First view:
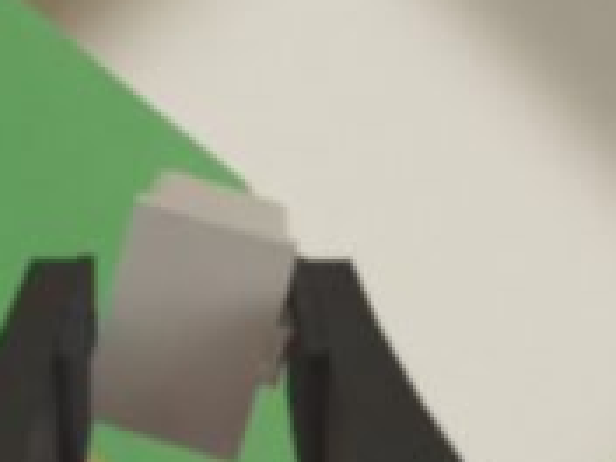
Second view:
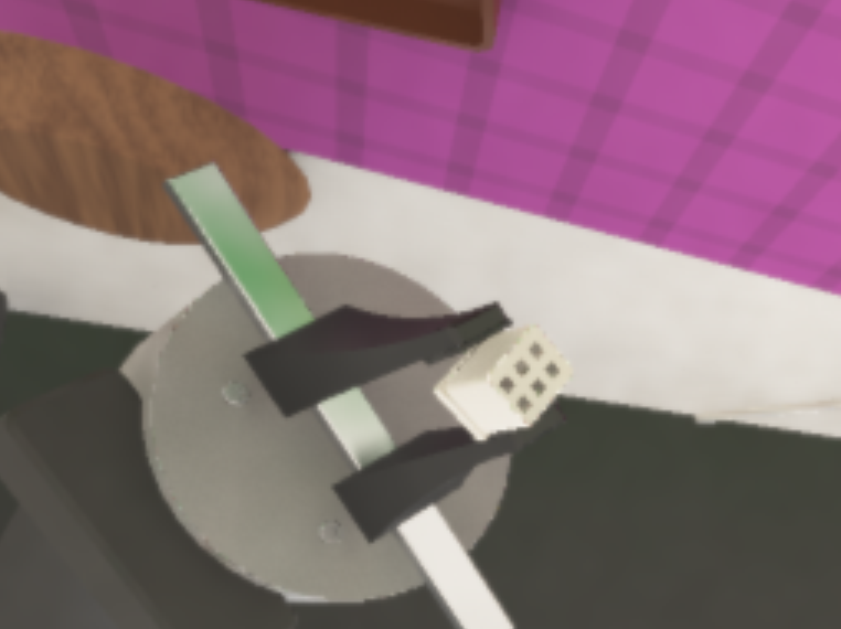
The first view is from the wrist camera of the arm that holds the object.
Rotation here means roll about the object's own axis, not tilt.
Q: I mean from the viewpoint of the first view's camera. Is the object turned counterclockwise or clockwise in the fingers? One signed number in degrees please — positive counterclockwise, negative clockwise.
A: -15

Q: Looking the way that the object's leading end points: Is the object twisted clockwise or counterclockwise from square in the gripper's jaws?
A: clockwise
